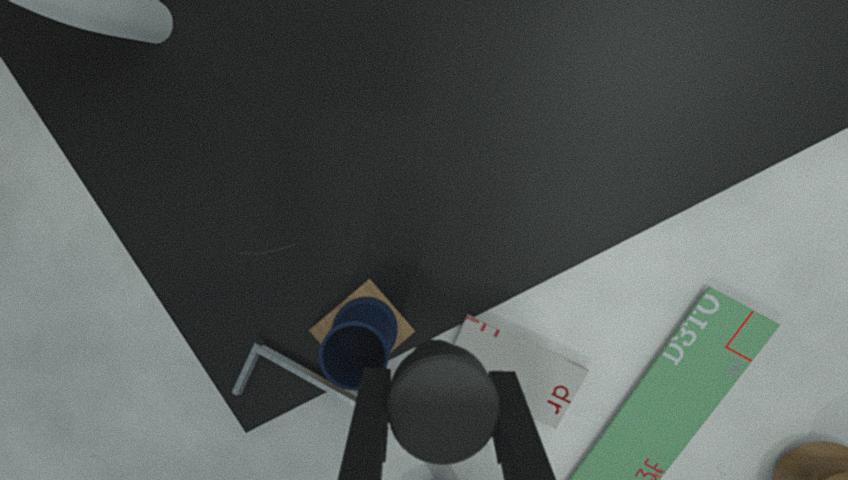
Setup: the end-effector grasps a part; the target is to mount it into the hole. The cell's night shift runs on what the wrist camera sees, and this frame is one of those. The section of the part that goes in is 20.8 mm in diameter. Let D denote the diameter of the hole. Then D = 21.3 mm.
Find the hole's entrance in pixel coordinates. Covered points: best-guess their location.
[353, 356]

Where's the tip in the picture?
[435, 367]

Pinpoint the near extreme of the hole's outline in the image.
[357, 325]

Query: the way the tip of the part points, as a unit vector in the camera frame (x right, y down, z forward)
[-0.04, -0.03, 1.00]

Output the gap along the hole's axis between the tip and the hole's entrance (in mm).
3

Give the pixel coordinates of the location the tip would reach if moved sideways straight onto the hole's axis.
[352, 358]

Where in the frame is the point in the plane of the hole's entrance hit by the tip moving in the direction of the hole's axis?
[435, 364]

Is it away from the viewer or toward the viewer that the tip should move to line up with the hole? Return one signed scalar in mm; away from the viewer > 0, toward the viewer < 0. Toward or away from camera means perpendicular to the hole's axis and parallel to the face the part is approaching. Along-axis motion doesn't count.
0

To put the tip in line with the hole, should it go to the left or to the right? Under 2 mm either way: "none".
Left

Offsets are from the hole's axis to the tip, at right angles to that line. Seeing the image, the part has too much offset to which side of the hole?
The right
